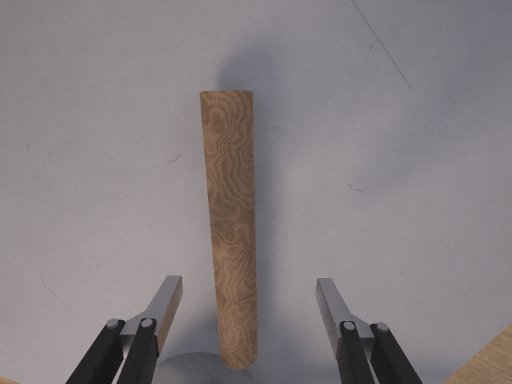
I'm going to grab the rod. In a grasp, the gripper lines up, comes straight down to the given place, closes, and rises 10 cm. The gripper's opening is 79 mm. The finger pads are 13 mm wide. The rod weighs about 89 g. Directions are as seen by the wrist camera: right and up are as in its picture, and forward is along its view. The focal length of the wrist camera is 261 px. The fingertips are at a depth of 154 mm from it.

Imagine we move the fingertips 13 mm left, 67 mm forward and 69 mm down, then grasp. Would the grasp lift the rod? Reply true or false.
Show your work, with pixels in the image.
Open fingertips: [189, 337] and [282, 338]
Their height above the table: 7 mm
Way in: clear.
The fingers overlap it by 24 mm from their tips.
Width at the pads: 30 mm
Once gripped, the pads press on it head-on.
Weight: about 89 g
Center of mass: [233, 244], 97 mm horizontally from the middle of where it's gripped
The pads can hold that.
Answer: true

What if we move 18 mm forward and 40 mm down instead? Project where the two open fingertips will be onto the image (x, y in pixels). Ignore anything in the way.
[190, 336] and [309, 337]

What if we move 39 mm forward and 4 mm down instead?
[197, 271] and [303, 273]
